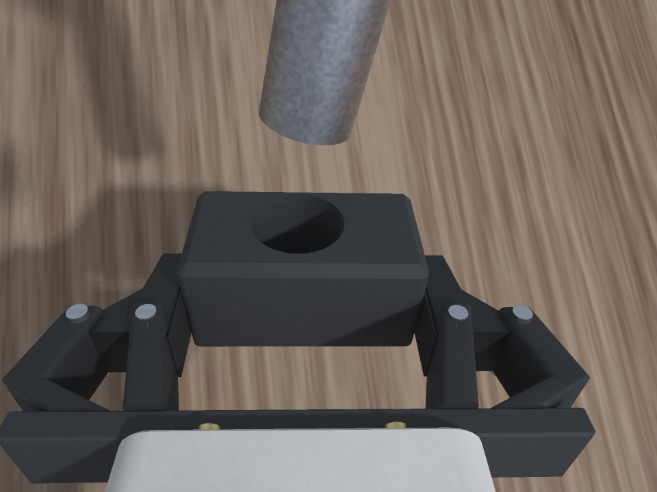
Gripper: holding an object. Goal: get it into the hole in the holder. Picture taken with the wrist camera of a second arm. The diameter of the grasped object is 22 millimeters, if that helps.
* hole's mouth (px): (298, 222)
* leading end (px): (305, 120)
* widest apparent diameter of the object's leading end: 95 px
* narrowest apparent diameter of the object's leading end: 40 px
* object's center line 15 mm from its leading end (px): (320, 56)
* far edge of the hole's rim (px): (298, 194)
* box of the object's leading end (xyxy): [258, 99, 351, 145]
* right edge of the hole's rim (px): (344, 222)
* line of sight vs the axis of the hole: 51 degrees
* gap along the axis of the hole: 23.8 mm
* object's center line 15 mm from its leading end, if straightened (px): (306, 55)
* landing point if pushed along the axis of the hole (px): (305, 203)

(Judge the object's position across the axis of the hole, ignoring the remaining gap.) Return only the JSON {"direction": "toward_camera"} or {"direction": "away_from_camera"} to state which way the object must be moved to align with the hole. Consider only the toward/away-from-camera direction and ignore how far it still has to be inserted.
{"direction": "toward_camera"}

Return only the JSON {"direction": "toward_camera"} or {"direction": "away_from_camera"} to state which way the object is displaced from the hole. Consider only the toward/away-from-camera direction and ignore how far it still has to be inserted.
{"direction": "away_from_camera"}

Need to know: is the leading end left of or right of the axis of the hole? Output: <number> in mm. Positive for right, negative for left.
1.8

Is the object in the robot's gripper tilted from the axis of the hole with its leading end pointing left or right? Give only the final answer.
left

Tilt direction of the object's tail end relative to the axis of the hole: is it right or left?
right

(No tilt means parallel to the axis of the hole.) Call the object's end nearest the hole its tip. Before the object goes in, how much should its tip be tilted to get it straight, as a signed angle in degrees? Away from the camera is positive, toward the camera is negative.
+2°

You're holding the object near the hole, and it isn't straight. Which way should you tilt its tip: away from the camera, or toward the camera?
away
